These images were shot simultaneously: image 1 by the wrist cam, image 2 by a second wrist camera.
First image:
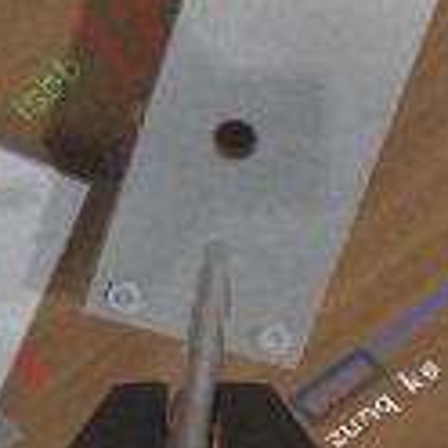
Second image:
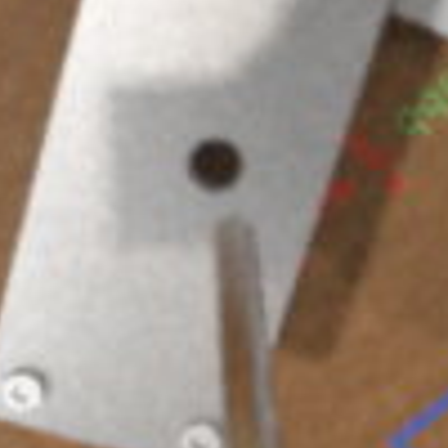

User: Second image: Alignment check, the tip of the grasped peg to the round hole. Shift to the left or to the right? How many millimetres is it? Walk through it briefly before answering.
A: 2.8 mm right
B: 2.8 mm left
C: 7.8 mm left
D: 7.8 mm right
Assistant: Tip at (233, 233), round hole at (215, 165)
Gap along the axis ≈ 34.3 mm
Pushed straight in, it lands at (239, 150)
Its miss has a component of 23.5 px to the right
Scale that way ≈ 8.26 px/mm
Offset = 23.5 / 8.26 = 2.8 mm
Final answer: B
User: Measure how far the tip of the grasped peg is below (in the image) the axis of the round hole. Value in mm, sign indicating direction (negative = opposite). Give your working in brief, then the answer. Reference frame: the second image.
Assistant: Tip at (233, 233), round hole at (215, 165)
Gap along the axis ≈ 34.3 mm
Pushed straight in, it lands at (239, 150)
Its miss has a component of 15.7 px toward the top of the picture
Scale that way ≈ 7.95 px/mm
Offset = 15.7 / 7.95 = 2.0 mm
Final answer: -2.0
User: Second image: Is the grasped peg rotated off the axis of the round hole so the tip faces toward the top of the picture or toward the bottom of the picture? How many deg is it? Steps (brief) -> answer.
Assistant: Tip at (233, 233)
30 mm back along its center line: (249, 400)
If it were straight, that would be at (225, 345)
The difference has a component of 57.4 px toward the bottom of the picture
At about 11.57 px/mm, that's 57.4 / 11.57 = 5.0 mm
Its rear end leans asin(5.0 / 30) = 10° that way, so its tip points toward the top of the picture
Final answer: up, 10°
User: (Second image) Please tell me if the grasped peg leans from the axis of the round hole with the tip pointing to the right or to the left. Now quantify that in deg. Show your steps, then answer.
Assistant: Tip at (233, 233)
30 mm back along its center line: (249, 400)
If it were straight, that would be at (225, 345)
The difference has a component of 23.9 px to the right
At about 12.54 px/mm, that's 23.9 / 12.54 = 1.9 mm
Its rear end leans asin(1.9 / 30) = 4° that way, so its tip points to the left
Final answer: left, 4°
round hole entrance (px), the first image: (234, 141)
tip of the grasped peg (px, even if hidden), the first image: (218, 256)
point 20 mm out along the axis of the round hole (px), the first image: (238, 196)
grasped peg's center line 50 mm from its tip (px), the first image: (195, 403)
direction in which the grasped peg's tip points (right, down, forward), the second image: [-0.04, -0.59, 0.81]
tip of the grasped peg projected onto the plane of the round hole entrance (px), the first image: (215, 153)
